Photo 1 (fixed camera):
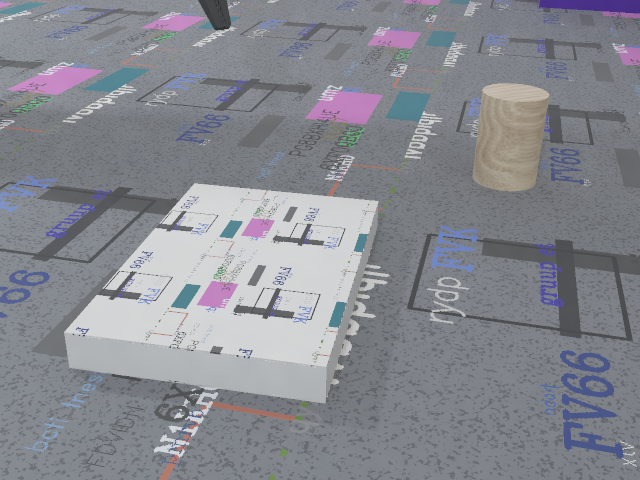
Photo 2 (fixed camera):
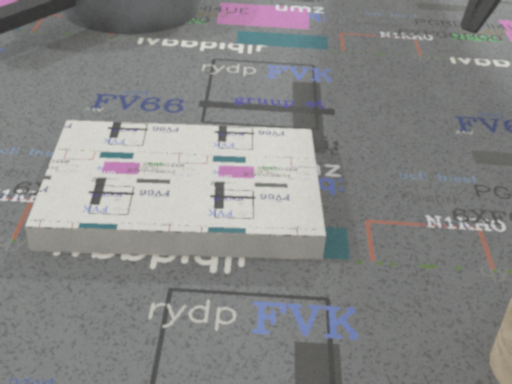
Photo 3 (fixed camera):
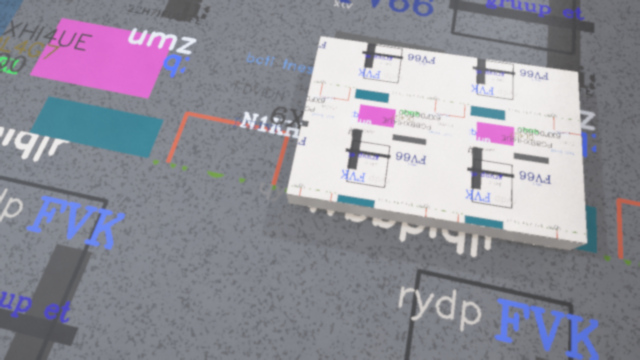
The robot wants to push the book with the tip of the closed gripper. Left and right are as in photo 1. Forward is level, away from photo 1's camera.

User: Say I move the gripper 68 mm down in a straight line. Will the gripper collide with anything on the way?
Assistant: No.
